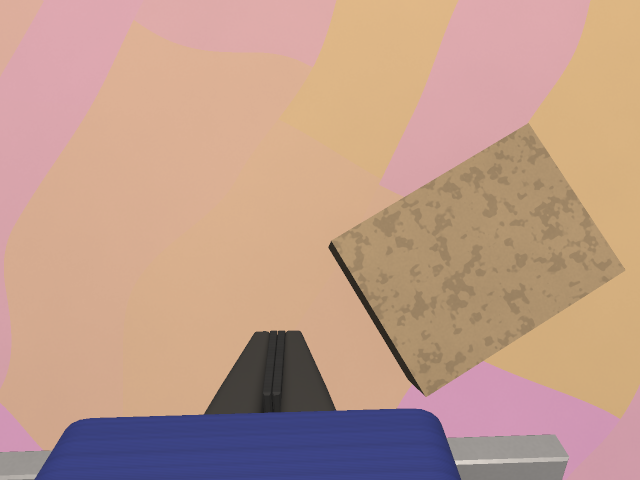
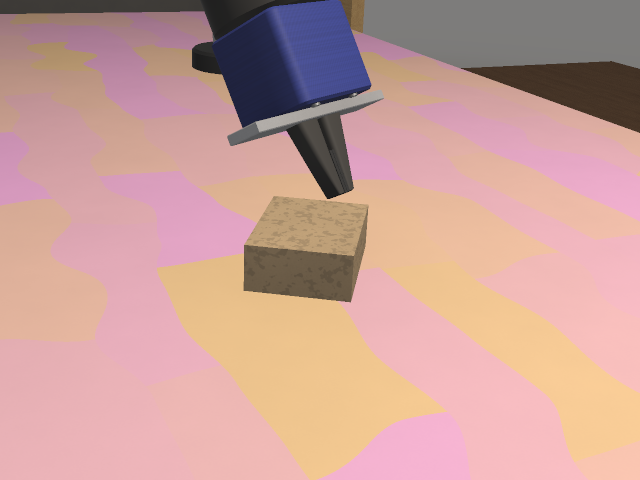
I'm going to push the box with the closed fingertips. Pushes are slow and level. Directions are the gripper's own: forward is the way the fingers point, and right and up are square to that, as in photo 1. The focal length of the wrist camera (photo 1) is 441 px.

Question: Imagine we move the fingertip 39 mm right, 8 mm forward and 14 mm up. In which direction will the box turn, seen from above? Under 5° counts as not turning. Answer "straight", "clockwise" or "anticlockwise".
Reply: straight

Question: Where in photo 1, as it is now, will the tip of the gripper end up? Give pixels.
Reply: (408, 287)

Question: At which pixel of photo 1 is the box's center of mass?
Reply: (464, 257)

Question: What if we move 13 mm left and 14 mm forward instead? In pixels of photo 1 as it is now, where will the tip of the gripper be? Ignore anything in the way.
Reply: (239, 318)

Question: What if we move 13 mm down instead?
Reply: (279, 379)

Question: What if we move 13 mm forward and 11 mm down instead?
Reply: (282, 346)

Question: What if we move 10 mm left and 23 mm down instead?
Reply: (249, 405)
